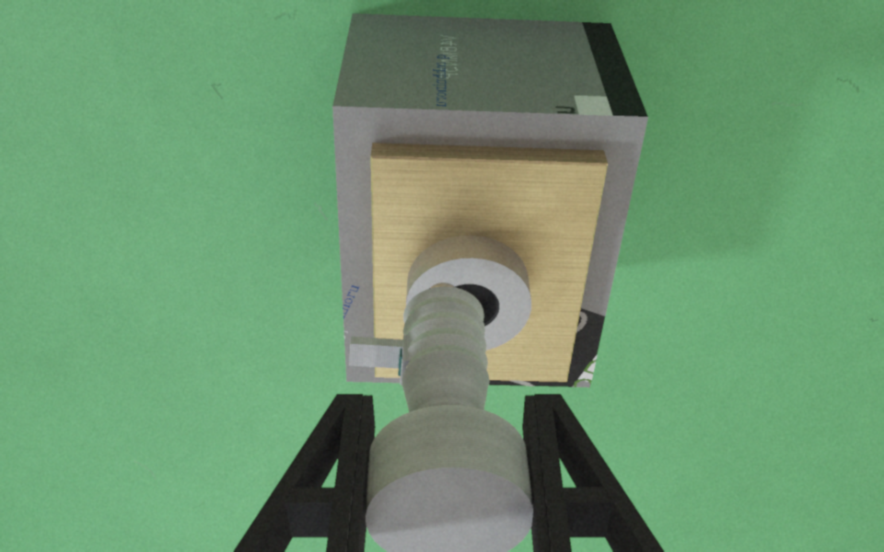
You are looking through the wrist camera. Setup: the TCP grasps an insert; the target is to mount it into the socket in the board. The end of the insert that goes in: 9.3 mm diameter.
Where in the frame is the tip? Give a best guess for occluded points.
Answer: (442, 294)
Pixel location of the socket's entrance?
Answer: (468, 307)
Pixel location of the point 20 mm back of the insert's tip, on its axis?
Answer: (445, 381)
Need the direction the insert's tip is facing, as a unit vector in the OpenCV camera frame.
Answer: [-0.03, -0.63, 0.78]
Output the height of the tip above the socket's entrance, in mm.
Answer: 7.1
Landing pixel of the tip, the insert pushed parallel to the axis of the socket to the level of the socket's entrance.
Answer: (442, 268)
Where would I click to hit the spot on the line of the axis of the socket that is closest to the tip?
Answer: (469, 334)
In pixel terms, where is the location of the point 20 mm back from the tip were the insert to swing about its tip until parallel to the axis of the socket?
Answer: (443, 381)
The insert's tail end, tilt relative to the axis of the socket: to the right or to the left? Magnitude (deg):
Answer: 1° right
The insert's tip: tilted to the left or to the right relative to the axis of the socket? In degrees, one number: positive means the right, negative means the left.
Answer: -1
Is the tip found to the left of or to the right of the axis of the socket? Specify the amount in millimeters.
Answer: 4.5 mm left
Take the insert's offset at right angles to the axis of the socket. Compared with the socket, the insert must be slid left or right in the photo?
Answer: Right
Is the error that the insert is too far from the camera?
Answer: No
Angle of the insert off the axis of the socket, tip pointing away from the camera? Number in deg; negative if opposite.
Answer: 0
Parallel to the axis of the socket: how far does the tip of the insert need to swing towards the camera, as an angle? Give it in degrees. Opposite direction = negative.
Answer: 0
